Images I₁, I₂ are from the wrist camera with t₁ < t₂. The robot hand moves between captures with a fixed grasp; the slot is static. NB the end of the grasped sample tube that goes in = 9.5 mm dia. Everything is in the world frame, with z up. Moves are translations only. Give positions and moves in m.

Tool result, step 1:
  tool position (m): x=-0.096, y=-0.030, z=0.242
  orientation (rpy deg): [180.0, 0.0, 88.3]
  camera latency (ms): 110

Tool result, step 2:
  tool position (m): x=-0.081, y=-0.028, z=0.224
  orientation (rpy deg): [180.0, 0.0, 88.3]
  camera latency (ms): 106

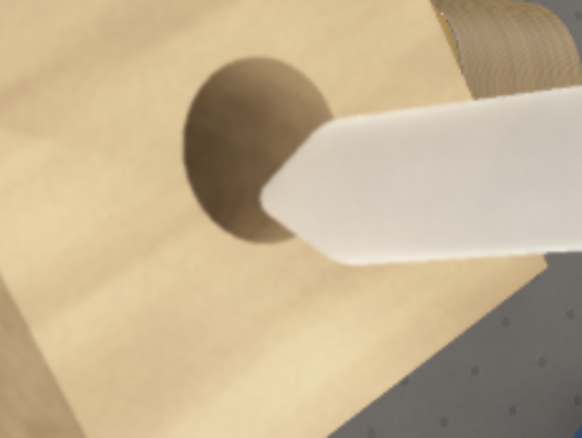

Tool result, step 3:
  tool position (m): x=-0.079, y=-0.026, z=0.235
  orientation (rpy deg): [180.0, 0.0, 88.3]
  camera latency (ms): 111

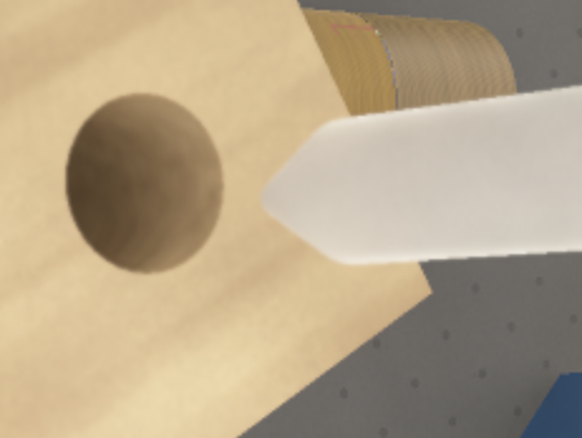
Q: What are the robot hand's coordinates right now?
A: x=-0.079, y=-0.026, z=0.235

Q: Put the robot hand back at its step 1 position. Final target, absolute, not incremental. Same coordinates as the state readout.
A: x=-0.096, y=-0.030, z=0.242

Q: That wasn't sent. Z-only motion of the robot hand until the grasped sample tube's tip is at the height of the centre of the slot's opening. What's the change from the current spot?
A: x=0.000, y=0.000, z=-0.017

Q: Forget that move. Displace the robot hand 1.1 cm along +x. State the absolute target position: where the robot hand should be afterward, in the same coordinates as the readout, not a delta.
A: x=-0.068, y=-0.026, z=0.235
